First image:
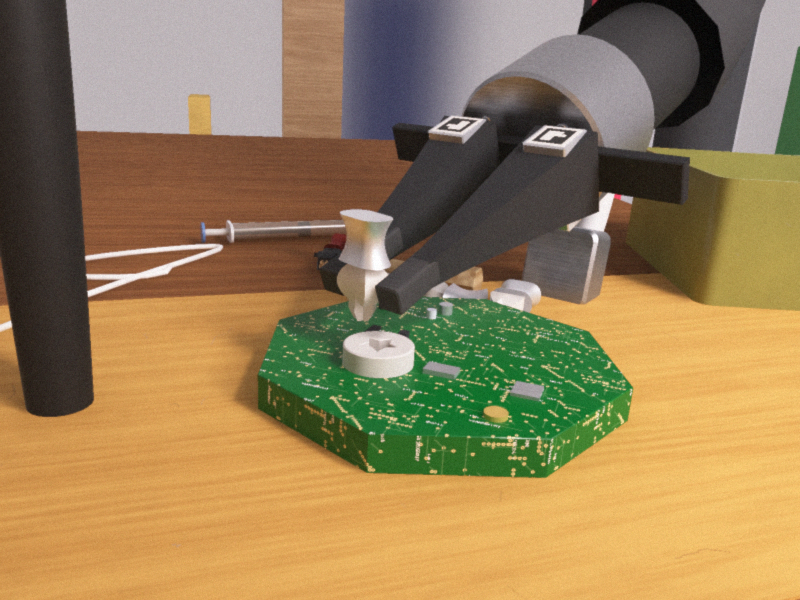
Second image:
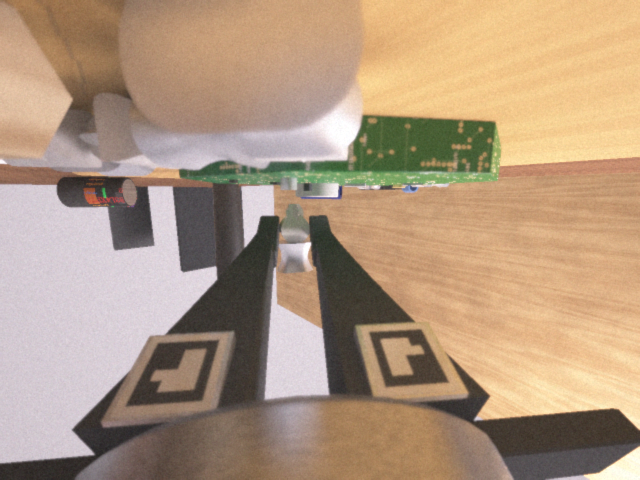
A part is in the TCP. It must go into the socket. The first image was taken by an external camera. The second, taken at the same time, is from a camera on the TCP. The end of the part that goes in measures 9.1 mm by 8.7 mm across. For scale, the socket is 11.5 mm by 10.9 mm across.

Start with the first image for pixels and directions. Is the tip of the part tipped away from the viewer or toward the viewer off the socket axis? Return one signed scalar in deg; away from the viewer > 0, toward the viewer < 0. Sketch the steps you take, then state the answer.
If it were straight, the part would be seen about 70° from end-on
It's seen about 70° from end-on
Its rear end leans 70 - 70 = 0°
Answer: 0
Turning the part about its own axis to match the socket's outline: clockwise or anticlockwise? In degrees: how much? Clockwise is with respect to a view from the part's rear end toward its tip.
28° anticlockwise
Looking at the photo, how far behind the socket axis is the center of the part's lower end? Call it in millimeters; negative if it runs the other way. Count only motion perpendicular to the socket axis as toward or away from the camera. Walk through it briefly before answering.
The first image: tip at (362,318), socket at (378,343)
The second image: tip at (293,204), socket at (316,196)
Let g be the gap along the axis, d the offset away from the first image's camera, and s the offset to the right in the first image
s ≈ -5.6 mm
In the first image it looks 7.9 mm out along the axis: 0.93 g + 0.38 d + 0.01 s = 7.9
In the second image it looks -11.6 mm across the axis (right is positive): -0.59 d + 0.81 s = -11.6
Solving: g = 3.7 mm, d = 12.0 mm
Answer: 12.0
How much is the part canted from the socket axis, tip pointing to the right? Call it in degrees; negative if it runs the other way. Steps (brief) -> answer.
Tip at (362,318)
30 mm back along its center line: (365,228)
If it were straight, that would be at (365,228)
The difference has a component of 0.0 px to the right
At about 3.2 px/mm, that's 0.0 / 3.2 = 0.0 mm
Its rear end leans asin(0.0 / 30) = 0° that way
Answer: 0
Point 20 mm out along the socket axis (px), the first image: (381,282)
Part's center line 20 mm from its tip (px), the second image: (294,243)
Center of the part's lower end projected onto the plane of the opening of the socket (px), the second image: (293,196)
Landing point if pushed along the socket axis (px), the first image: (362,329)
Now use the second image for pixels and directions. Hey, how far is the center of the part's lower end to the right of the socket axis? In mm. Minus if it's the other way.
-11.9
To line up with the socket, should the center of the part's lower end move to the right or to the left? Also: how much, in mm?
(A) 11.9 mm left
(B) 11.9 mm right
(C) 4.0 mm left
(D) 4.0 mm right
B
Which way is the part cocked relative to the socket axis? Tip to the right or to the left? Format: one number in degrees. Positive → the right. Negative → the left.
0
